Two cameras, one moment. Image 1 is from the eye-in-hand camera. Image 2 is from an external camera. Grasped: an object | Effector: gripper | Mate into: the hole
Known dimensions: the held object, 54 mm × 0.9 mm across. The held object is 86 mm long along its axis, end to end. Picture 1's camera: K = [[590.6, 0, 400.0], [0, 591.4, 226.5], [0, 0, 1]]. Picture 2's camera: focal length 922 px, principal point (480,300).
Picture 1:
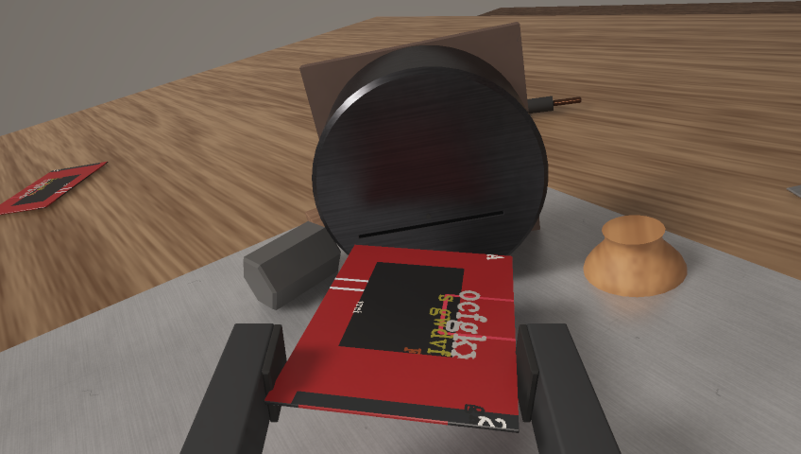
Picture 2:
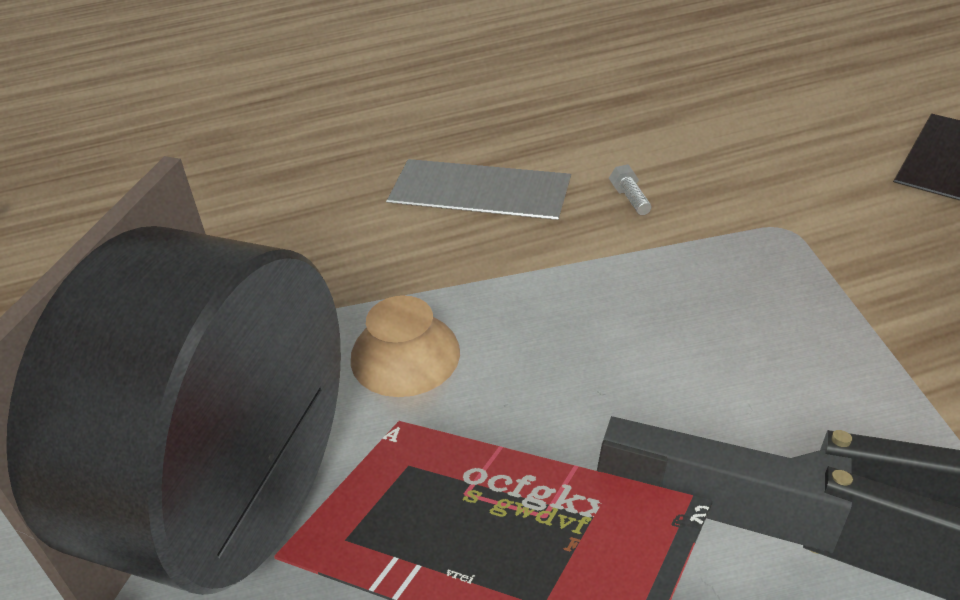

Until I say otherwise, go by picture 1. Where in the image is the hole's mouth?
(430,225)
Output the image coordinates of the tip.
(432,251)
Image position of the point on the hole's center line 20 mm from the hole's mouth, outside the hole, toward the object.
(432,252)
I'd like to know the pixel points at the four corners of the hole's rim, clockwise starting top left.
(361,235), (500,211), (500,214), (362,238)
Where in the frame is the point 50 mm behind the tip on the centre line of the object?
(411,327)
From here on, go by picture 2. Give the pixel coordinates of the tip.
(341,483)
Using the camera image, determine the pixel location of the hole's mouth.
(273,466)
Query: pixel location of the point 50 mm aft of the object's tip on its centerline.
(522,537)
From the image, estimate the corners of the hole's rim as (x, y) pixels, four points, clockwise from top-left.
(318,390), (319,393), (221,553), (220,550)
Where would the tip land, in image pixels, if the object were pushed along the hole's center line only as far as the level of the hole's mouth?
(273,465)
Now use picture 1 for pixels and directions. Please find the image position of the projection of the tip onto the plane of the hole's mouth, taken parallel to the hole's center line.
(430,225)
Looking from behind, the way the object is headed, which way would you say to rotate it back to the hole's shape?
Counterclockwise.
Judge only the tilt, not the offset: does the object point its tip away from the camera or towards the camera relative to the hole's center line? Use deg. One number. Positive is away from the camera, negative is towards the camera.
+7
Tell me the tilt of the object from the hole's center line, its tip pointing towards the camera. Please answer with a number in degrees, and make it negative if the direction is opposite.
-7
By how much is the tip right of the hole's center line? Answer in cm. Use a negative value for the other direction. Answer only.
0.00
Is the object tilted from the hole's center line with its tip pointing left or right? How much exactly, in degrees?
right, 8 degrees
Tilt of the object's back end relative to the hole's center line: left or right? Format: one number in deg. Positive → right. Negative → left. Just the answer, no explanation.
-8
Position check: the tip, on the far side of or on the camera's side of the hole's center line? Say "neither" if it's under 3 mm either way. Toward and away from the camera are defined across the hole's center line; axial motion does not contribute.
neither
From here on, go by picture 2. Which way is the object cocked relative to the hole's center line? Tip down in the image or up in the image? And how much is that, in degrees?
up, 2 degrees
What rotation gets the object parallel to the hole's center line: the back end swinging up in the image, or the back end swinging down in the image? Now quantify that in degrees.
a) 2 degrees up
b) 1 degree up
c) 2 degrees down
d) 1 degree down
a
